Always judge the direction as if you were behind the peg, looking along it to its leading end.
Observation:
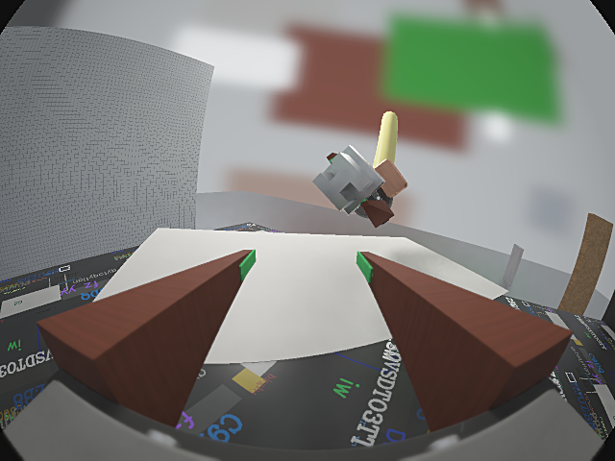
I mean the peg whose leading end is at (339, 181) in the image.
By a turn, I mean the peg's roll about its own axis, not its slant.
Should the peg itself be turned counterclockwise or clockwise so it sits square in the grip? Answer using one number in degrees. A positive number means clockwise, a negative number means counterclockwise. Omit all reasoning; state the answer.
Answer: -6
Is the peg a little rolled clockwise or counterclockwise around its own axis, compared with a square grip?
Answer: Clockwise
